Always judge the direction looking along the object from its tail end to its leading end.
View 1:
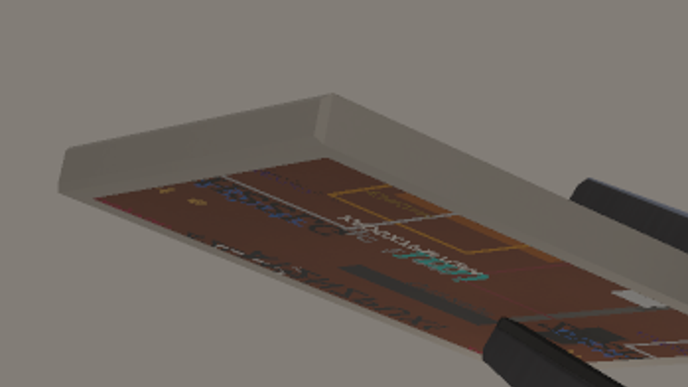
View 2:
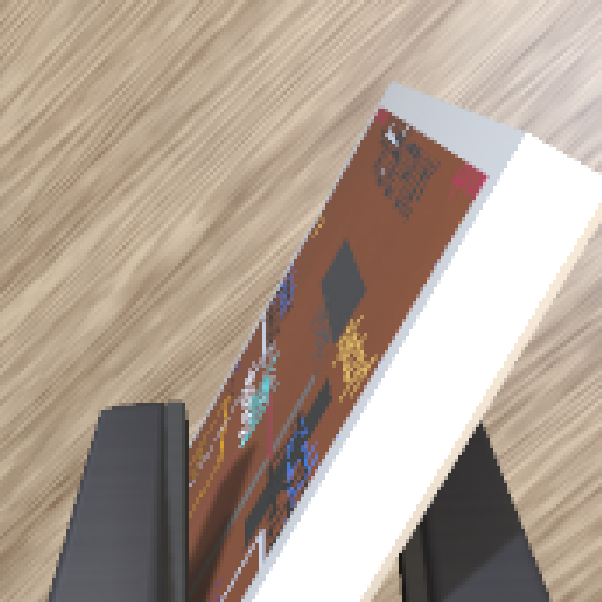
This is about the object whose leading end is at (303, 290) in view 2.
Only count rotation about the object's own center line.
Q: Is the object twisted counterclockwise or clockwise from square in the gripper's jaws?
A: clockwise
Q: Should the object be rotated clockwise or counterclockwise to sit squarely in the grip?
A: counterclockwise
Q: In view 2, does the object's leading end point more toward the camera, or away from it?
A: away
